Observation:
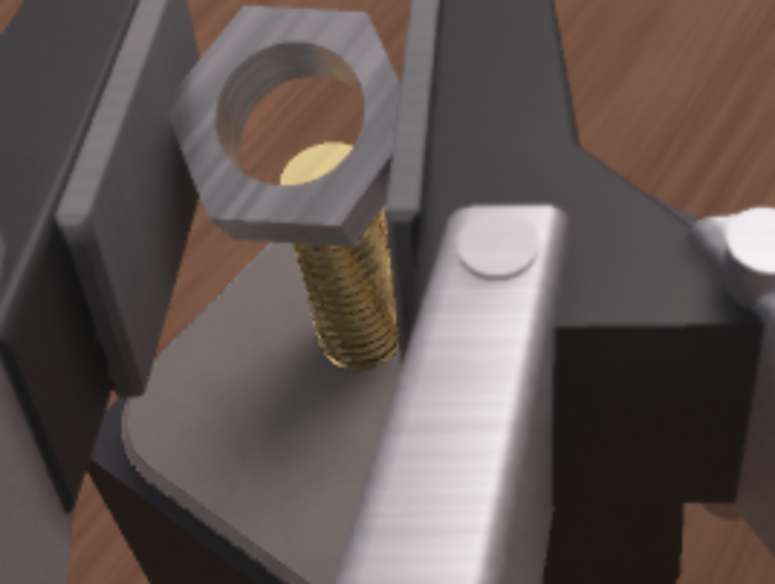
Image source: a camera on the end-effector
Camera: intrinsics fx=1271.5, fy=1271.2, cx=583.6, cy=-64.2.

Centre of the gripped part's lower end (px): (309, 141)
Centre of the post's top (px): (326, 177)
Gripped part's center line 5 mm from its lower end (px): (298, 124)
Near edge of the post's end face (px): (334, 214)
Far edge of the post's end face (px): (317, 143)
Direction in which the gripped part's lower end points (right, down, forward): [-0.03, 0.40, 0.91]
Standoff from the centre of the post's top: 23.5 mm
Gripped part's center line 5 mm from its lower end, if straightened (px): (299, 98)
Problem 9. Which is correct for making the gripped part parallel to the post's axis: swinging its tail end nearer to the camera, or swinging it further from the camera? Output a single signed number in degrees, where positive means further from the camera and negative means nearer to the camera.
+26
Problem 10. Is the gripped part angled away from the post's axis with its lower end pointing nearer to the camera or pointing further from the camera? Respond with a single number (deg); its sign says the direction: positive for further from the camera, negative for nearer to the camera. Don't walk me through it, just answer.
+26
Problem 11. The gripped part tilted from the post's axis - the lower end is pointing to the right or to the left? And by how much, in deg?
Right, 5 degrees
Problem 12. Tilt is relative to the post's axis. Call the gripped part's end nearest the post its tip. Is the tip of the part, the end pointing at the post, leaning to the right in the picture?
Yes
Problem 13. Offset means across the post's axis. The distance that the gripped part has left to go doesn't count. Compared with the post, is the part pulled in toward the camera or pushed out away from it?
Pulled in
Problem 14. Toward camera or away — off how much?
16.3 mm toward the camera.
